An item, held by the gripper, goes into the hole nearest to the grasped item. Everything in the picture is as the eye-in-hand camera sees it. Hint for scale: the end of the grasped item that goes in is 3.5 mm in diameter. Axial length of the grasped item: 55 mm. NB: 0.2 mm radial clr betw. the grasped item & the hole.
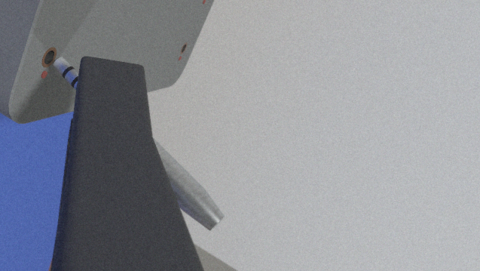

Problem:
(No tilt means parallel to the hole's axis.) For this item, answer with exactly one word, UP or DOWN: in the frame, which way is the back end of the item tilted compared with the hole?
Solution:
DOWN
